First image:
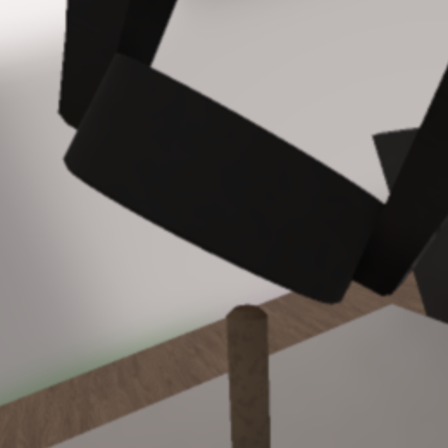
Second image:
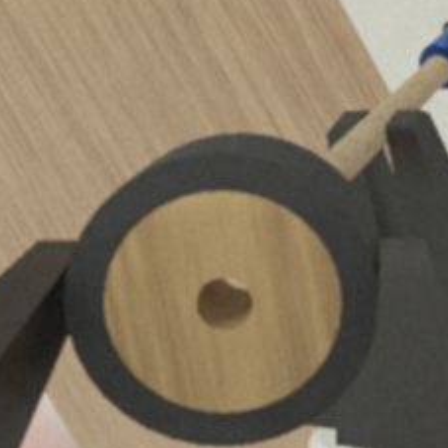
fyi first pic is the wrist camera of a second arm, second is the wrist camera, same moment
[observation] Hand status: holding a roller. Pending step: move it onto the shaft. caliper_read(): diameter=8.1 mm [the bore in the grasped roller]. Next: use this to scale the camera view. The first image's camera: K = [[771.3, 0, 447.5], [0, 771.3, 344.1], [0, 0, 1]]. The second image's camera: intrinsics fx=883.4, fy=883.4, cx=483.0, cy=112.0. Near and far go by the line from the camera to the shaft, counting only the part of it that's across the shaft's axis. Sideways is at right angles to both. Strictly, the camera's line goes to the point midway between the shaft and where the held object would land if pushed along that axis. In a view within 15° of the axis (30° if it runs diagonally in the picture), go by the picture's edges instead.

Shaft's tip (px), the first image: (246, 307)
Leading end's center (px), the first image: (209, 237)
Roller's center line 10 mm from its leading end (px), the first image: (238, 180)
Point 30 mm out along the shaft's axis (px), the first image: (240, 121)
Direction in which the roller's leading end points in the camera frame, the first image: [-0.48, 0.88, 0.06]
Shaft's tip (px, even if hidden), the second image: (299, 203)
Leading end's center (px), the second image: (244, 265)
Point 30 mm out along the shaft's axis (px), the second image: (195, 304)
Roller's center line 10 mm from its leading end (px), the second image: (233, 286)
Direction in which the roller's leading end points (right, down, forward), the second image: [-0.09, -0.16, 0.98]
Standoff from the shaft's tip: 12.6 mm
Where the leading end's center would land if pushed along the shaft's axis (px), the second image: (284, 226)
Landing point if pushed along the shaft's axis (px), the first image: (212, 315)
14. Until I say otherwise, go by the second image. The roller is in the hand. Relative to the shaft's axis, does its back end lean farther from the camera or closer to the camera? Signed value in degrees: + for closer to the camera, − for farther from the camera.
+29
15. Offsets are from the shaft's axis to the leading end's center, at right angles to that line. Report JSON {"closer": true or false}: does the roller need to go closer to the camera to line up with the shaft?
{"closer": true}
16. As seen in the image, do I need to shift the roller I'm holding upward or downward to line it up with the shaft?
upward
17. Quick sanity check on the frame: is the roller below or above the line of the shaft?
Below
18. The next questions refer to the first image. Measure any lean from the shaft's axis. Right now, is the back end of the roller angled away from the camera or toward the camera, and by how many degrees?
Away from the camera, 7 degrees
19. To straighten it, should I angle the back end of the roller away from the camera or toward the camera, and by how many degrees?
Toward the camera, 7 degrees
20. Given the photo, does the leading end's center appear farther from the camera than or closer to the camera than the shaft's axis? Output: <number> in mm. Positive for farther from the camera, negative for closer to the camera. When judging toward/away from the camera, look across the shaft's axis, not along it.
-3.7
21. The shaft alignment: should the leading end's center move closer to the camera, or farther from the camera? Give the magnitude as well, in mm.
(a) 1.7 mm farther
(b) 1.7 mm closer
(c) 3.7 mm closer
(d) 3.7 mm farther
d
